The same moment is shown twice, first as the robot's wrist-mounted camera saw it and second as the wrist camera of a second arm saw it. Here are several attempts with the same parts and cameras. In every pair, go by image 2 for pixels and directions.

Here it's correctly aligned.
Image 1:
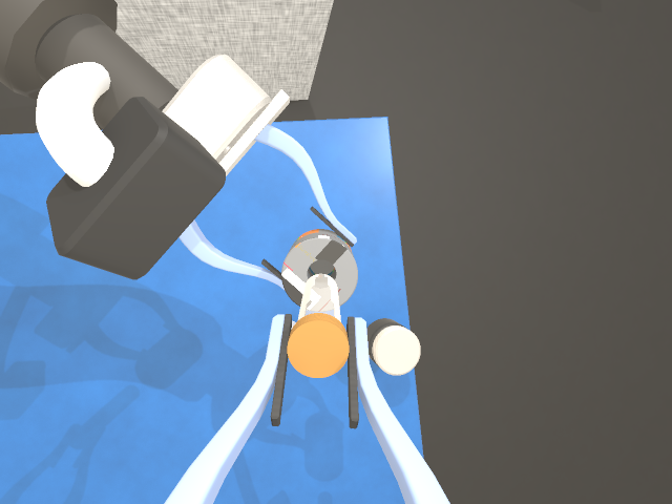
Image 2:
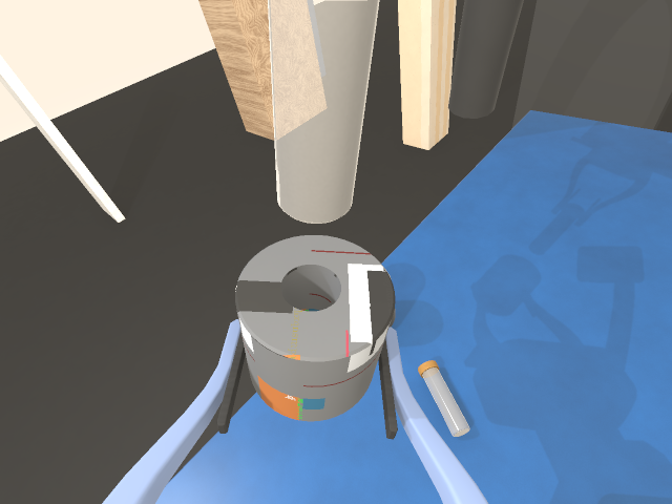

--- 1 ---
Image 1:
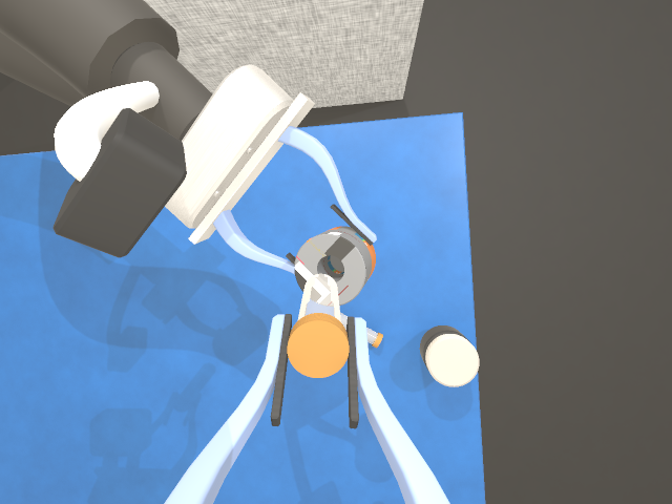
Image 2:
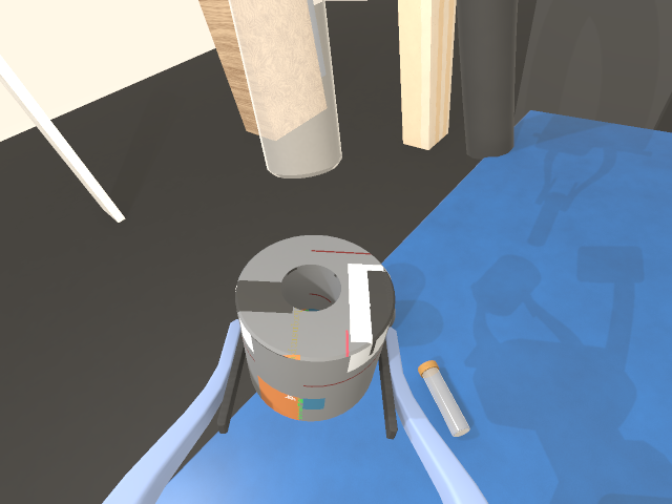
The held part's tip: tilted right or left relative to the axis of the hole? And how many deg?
Right, 11°
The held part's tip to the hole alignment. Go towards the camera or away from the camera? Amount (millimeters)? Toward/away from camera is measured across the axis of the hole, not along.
Towards, 5 mm
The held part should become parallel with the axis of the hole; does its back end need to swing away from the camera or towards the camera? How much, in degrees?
Towards, 13°
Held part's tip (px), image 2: (305, 165)

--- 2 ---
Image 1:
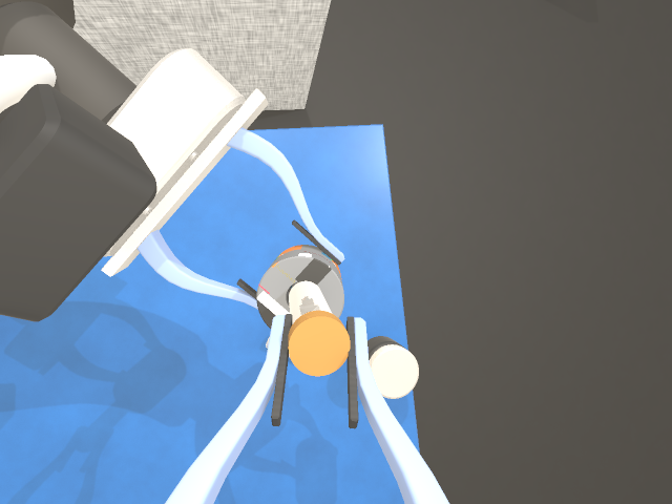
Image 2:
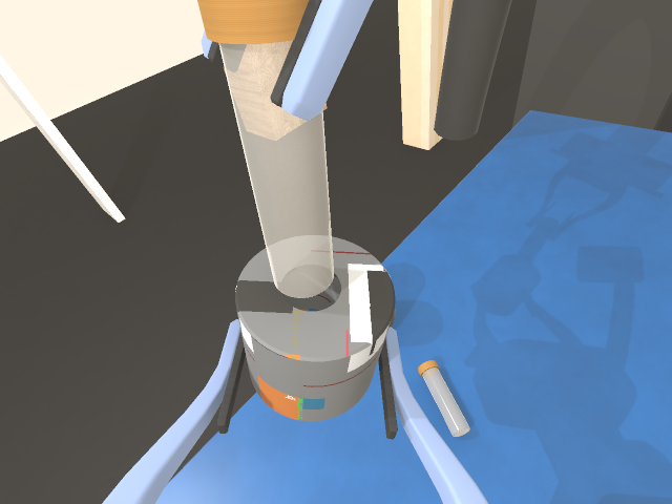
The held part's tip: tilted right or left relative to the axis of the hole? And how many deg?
Right, 7°
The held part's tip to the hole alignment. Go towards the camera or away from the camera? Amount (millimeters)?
0 mm
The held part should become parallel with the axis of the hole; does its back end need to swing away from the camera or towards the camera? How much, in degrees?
Towards, 4°
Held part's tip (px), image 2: (304, 277)

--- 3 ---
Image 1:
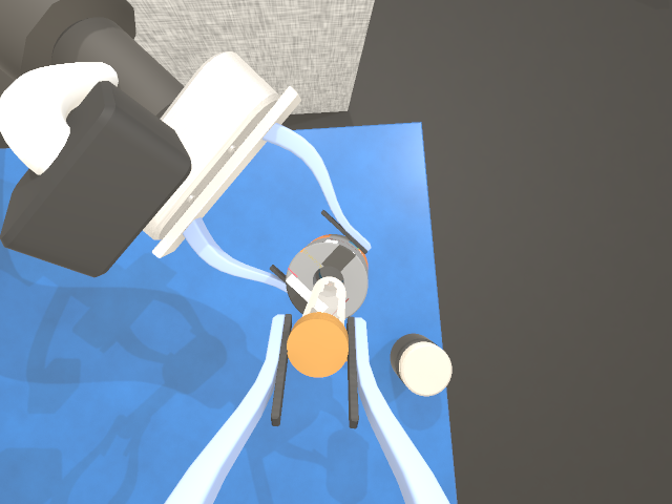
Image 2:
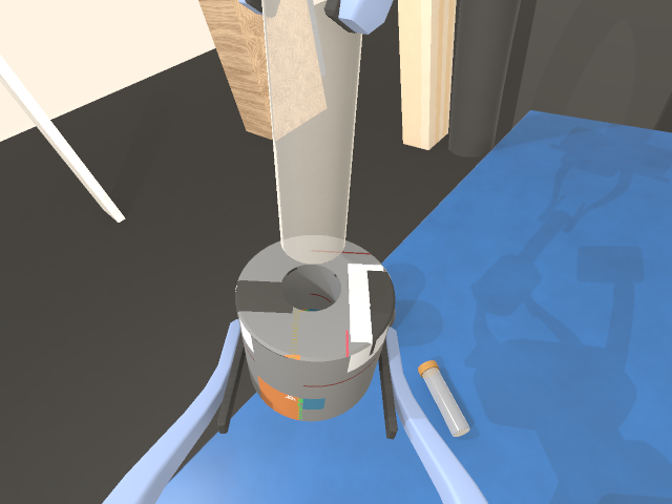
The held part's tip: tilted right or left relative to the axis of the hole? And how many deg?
Right, 2°
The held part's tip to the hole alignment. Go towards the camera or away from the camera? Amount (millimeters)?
Towards, 3 mm
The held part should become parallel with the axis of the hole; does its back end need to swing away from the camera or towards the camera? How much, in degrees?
Towards, 2°
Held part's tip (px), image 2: (313, 244)

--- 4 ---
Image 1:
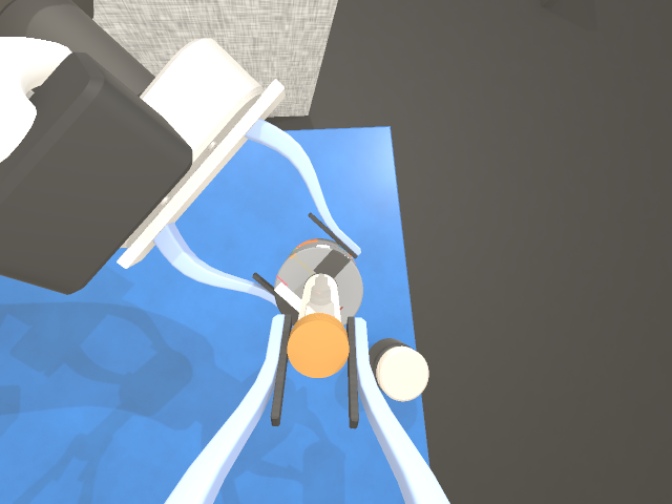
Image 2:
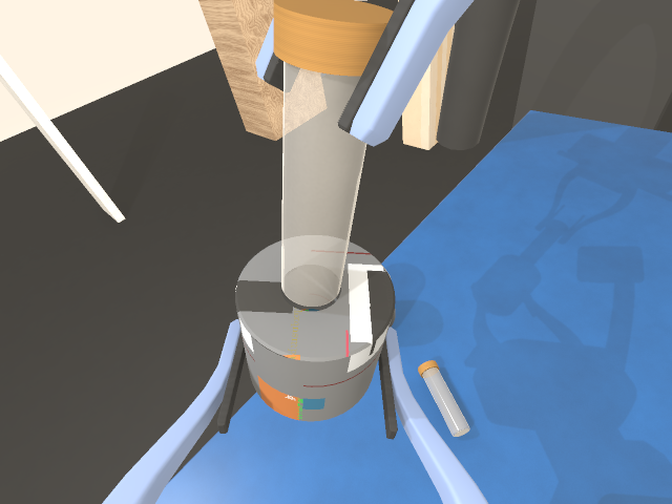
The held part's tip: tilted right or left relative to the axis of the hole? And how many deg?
Left, 2°
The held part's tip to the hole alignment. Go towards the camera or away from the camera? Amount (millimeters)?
0 mm
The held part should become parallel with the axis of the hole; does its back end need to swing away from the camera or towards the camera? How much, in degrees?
Towards, 2°
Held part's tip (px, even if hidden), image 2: (310, 285)

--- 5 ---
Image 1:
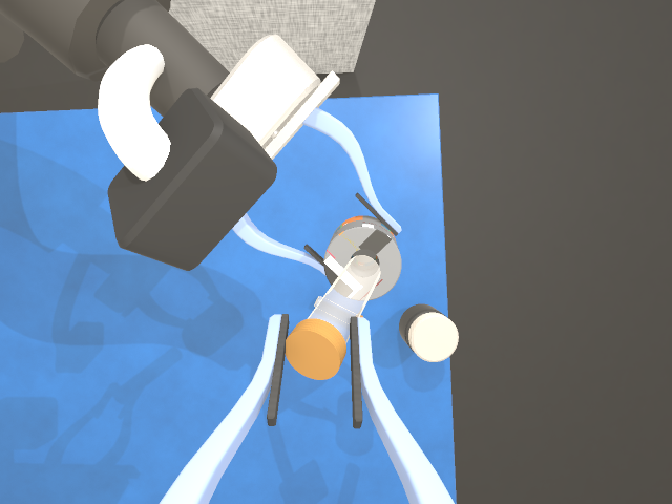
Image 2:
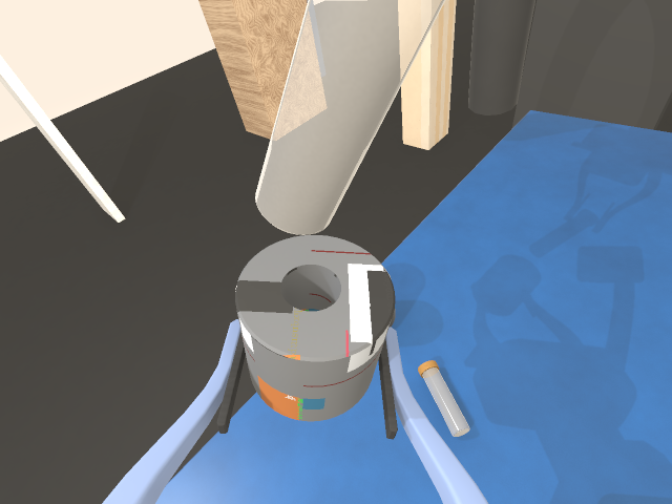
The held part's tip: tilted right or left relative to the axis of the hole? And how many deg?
Left, 16°
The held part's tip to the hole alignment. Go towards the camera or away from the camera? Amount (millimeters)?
Away, 4 mm
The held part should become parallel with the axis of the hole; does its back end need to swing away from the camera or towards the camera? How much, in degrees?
Away, 5°
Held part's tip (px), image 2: (293, 207)
